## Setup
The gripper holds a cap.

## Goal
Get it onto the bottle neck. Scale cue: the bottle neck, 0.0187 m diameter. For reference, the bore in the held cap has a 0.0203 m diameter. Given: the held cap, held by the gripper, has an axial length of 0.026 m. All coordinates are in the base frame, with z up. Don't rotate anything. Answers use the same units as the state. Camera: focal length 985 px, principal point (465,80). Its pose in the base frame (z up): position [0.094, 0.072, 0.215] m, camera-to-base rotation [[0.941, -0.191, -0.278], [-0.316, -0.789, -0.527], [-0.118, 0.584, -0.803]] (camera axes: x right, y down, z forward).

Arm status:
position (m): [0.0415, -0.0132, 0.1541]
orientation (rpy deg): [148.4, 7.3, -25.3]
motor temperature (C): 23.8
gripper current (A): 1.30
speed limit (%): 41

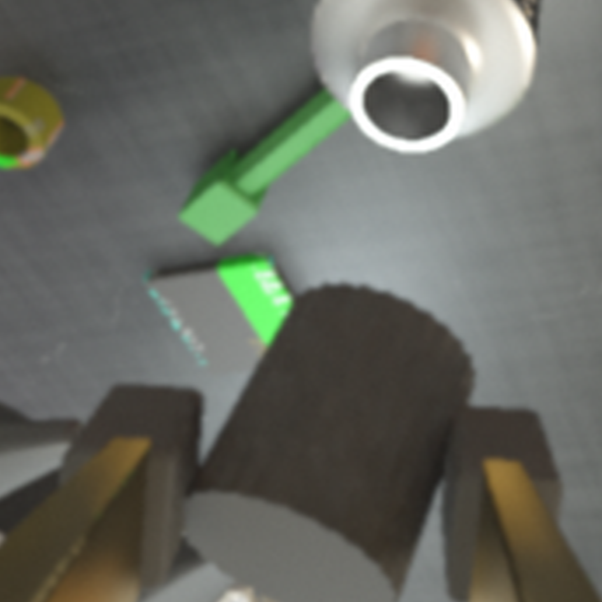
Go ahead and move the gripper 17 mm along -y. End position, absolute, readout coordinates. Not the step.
[0.0415, -0.0302, 0.1541]
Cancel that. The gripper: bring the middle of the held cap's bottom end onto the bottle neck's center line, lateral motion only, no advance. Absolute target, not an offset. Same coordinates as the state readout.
[0.0365, -0.0123, 0.1541]
